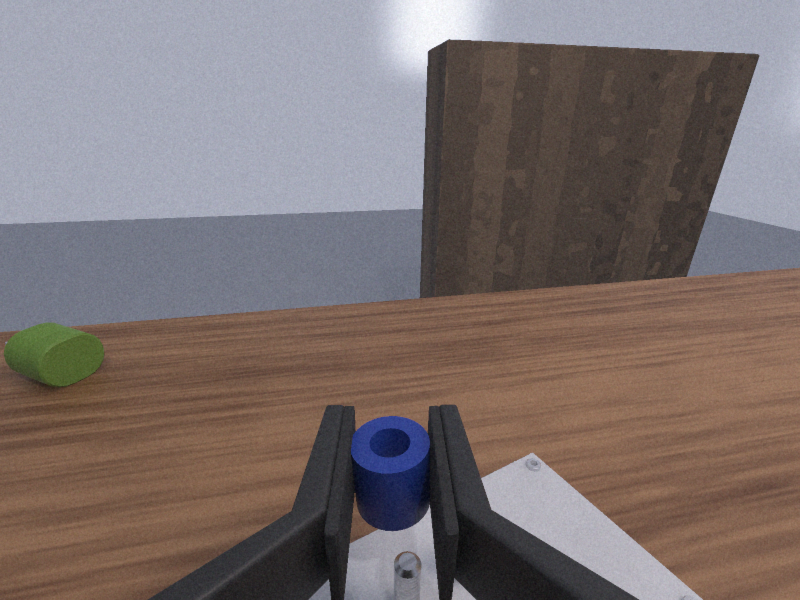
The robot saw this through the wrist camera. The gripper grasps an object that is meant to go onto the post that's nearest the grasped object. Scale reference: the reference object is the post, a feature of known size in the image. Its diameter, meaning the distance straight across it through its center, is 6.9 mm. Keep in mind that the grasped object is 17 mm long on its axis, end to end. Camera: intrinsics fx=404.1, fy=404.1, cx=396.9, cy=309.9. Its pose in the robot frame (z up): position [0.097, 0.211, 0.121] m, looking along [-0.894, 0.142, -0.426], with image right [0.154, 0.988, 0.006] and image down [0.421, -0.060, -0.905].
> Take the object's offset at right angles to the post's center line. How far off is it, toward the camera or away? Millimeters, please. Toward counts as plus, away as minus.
-2.0 mm
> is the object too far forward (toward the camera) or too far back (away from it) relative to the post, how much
too far back, 2.0 mm
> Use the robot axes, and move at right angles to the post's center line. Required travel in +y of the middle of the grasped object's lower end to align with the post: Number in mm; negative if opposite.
3.2
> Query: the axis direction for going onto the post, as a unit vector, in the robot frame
[0.00, 0.00, -1.00]
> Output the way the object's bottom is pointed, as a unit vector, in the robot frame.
[0.02, 0.05, -1.00]
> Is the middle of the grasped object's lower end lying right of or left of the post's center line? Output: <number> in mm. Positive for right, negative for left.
-3.6
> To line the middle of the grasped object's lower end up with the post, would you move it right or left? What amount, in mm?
Right, 3.6 mm
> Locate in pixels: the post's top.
(407, 561)
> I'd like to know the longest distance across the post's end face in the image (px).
18 px
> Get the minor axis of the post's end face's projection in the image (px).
17 px
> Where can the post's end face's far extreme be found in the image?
(407, 552)
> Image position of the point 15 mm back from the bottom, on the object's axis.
(390, 448)
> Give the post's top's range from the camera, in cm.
11.7 cm
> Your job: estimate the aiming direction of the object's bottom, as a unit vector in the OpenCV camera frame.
[0.04, 0.91, 0.42]
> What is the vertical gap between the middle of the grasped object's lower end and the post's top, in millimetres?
19.4 mm
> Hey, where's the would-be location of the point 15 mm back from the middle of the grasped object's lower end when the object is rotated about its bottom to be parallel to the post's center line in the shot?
(393, 448)
